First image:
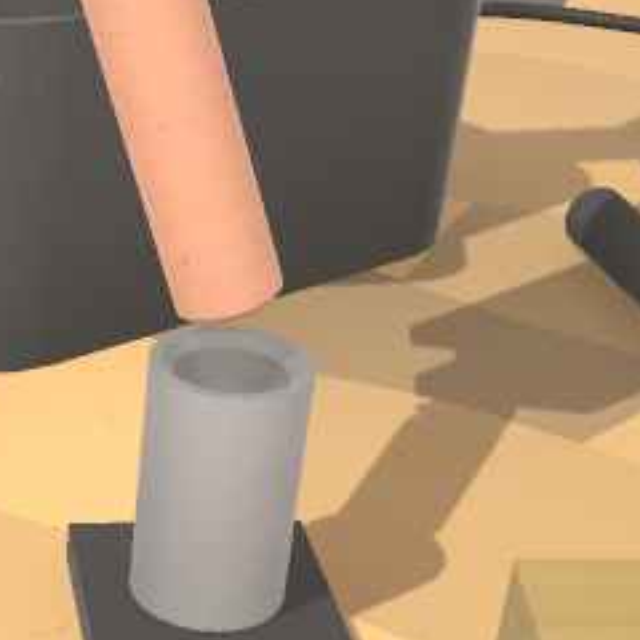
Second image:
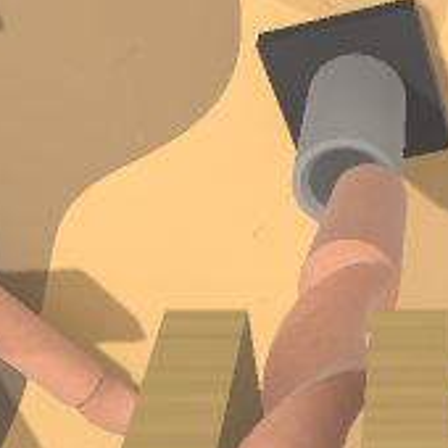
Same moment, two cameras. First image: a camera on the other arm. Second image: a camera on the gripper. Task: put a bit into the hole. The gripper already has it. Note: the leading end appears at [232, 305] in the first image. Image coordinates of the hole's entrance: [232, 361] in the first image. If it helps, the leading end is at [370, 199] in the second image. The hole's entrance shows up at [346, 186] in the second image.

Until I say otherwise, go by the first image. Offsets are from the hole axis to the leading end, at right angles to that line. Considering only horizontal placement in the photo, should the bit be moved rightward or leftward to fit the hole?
It should be moved rightward.
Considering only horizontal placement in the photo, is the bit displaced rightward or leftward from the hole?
It's displaced leftward.
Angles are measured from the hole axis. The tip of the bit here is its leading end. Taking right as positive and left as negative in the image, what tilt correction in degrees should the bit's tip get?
-21°
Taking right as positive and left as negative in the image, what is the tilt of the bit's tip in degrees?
21°
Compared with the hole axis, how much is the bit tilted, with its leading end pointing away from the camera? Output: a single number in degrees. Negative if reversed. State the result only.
-1
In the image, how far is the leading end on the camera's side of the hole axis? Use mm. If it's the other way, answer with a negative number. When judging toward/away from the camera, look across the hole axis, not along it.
-3.9
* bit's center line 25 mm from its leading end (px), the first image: [164, 71]
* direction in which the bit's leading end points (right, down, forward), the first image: [0.30, 0.84, 0.45]
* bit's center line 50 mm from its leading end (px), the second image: [343, 309]
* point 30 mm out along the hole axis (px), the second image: [331, 311]
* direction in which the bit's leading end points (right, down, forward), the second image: [-0.01, -0.32, 0.95]
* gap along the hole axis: 4.5 mm
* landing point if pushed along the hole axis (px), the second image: [371, 182]
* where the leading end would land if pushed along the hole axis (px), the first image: [227, 344]
